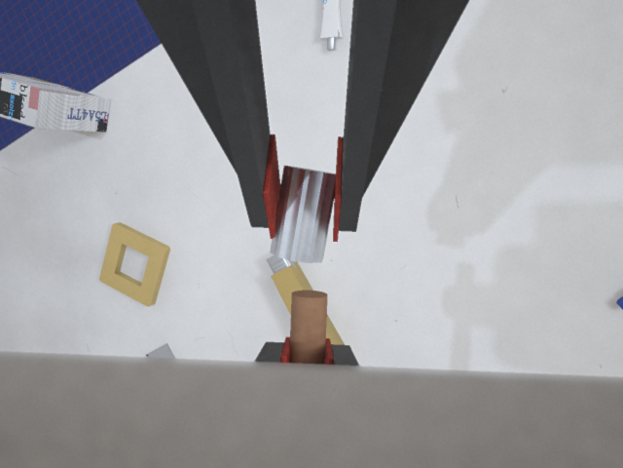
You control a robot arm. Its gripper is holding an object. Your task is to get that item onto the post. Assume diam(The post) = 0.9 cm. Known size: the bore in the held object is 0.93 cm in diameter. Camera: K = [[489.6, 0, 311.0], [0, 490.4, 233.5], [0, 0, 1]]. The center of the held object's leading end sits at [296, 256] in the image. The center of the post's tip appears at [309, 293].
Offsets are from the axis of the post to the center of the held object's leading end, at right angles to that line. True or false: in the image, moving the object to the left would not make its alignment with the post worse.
False
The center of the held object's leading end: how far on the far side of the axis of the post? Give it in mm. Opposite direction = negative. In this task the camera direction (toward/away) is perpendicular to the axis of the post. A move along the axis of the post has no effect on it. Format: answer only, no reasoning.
+11.2
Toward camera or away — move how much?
11.2 mm toward the camera.
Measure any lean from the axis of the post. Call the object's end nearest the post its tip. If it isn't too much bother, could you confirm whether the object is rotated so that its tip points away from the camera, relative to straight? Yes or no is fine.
Yes
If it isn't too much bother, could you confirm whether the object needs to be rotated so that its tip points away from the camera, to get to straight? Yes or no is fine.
No
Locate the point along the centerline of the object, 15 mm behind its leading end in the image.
[306, 201]
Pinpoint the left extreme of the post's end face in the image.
[291, 293]
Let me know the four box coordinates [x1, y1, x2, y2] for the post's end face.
[291, 290, 327, 298]
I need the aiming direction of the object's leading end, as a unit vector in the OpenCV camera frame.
[-0.17, 0.97, 0.15]
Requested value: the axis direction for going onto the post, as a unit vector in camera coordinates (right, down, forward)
[-0.04, 0.99, 0.09]
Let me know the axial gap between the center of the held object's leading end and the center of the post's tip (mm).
7.7
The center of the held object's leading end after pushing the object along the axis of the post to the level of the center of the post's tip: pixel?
[295, 284]
